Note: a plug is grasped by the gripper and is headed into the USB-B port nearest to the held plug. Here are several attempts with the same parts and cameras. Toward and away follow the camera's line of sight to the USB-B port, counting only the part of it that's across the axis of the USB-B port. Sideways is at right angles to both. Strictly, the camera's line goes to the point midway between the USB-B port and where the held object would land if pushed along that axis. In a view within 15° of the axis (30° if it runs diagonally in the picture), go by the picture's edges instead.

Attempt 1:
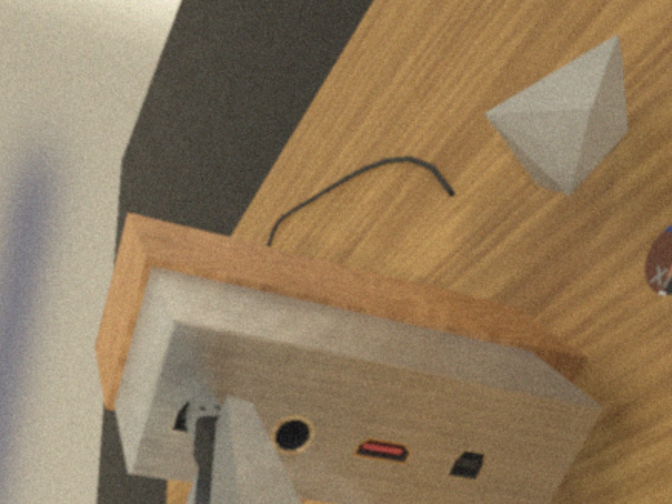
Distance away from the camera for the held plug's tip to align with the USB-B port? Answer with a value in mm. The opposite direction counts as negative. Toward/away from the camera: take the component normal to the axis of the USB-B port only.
1
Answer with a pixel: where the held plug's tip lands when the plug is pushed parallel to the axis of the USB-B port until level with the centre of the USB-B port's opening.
[202, 409]
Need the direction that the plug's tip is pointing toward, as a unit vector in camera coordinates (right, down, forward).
[-0.25, -0.48, 0.84]
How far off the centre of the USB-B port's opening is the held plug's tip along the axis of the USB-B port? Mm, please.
0 mm

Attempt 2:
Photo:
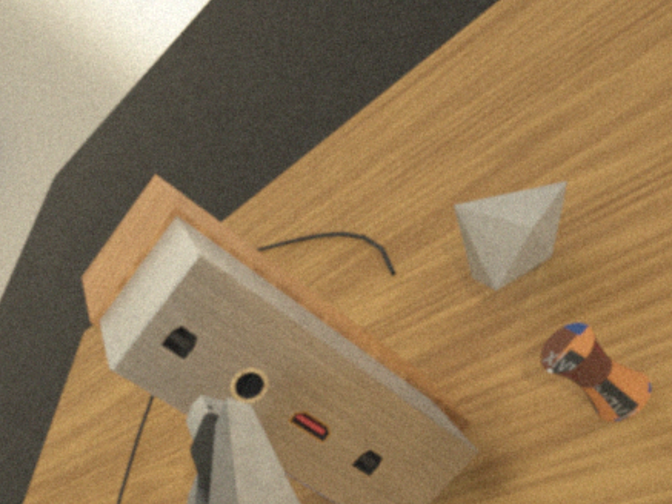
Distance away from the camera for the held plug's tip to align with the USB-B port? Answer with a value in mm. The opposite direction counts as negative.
1
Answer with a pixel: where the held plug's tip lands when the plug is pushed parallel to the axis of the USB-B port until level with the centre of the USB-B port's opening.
[177, 339]
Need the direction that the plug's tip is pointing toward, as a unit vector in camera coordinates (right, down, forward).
[-0.19, -0.48, 0.85]
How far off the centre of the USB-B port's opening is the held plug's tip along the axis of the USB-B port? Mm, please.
42 mm

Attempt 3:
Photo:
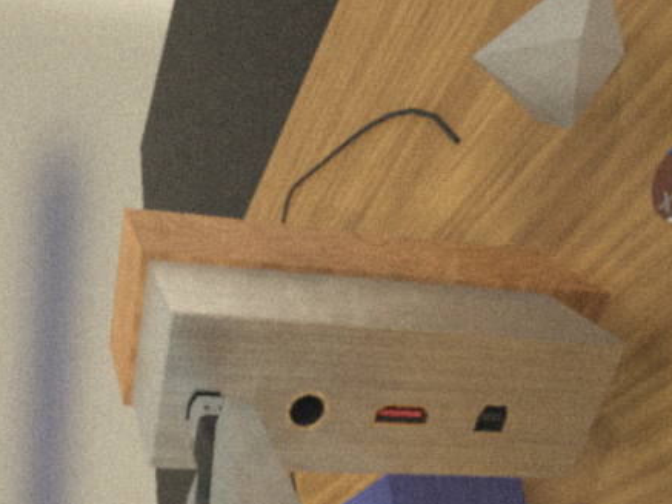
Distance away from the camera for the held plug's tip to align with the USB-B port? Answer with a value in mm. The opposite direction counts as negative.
0
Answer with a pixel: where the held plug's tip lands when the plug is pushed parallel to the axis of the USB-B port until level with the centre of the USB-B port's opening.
[205, 406]
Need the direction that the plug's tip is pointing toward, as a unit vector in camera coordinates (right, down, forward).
[-0.19, -0.48, 0.85]
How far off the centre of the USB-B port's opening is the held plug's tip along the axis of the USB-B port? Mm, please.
2 mm

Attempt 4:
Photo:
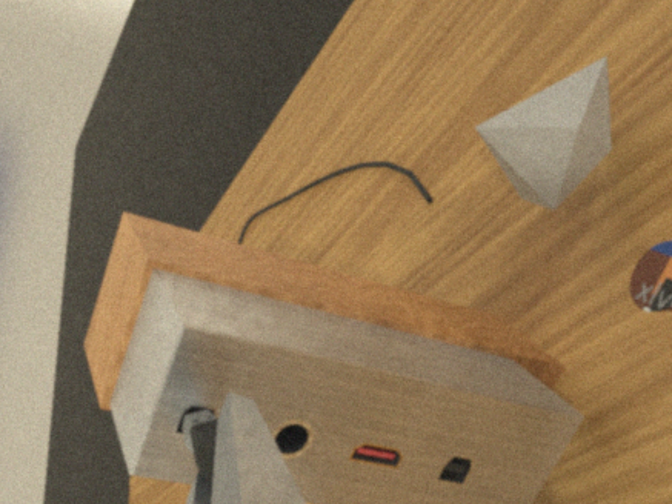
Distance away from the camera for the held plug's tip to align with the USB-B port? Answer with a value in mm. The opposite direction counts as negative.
0
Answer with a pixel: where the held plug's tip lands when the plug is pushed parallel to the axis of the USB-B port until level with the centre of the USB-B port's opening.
[196, 422]
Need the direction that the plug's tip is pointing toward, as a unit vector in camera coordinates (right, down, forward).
[-0.30, -0.28, 0.91]
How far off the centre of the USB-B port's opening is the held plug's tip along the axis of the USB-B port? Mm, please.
2 mm

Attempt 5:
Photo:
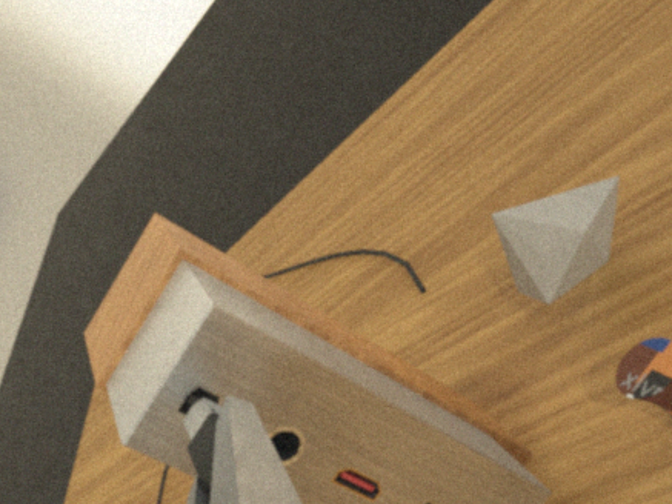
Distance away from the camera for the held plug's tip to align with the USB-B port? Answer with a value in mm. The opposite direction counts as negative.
0
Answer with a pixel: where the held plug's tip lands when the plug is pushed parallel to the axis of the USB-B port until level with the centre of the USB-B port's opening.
[200, 405]
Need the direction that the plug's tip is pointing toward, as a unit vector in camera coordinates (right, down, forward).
[-0.21, -0.44, 0.87]
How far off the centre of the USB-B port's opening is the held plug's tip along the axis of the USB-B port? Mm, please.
5 mm

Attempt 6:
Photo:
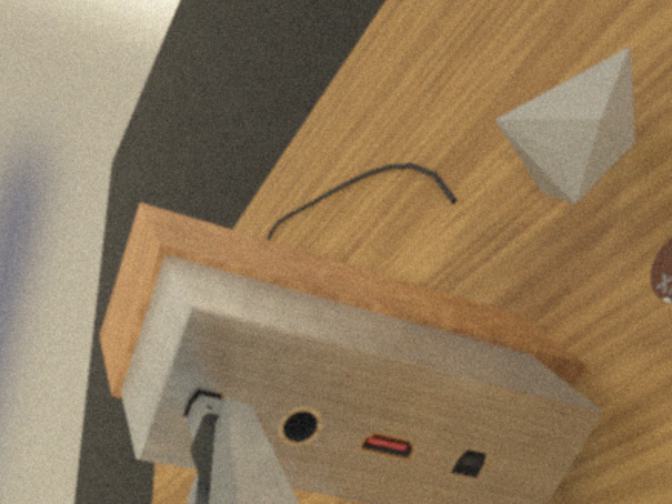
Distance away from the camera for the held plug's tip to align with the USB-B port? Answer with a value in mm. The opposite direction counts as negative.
0
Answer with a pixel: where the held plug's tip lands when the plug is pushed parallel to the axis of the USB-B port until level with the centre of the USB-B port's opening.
[204, 405]
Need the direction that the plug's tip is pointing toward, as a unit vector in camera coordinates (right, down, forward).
[-0.19, -0.48, 0.85]
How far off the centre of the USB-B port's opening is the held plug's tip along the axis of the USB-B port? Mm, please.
2 mm

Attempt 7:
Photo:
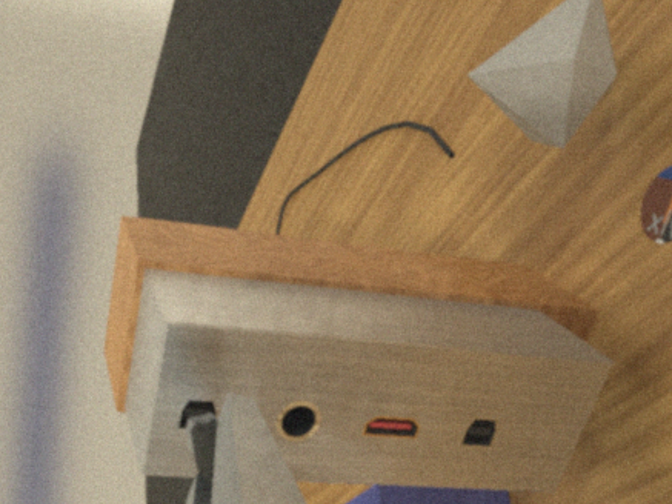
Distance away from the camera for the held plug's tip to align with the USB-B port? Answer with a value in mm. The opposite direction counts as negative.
-2
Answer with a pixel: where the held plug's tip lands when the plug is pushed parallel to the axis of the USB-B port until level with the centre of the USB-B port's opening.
[199, 422]
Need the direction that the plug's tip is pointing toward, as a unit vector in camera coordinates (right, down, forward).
[-0.24, -0.25, 0.94]
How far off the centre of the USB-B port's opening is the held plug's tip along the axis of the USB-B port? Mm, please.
3 mm

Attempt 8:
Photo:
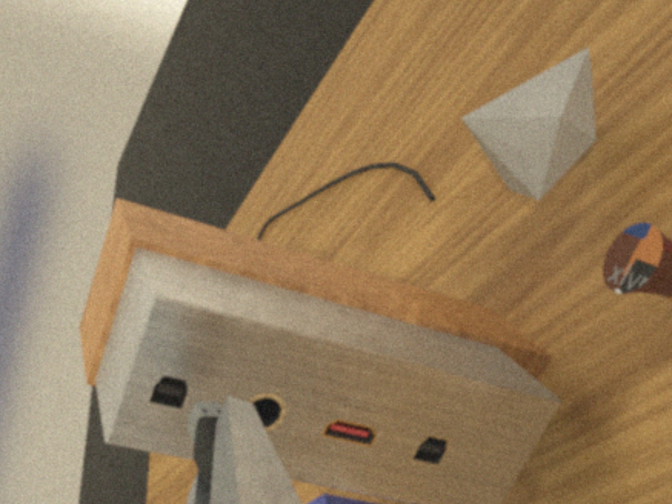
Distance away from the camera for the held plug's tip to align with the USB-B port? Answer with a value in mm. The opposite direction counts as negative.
-2
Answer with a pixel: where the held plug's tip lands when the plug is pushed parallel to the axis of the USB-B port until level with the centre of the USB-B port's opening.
[196, 391]
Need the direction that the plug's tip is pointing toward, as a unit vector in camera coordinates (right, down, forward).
[-0.21, -0.42, 0.88]
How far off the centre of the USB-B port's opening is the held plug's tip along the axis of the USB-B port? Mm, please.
12 mm
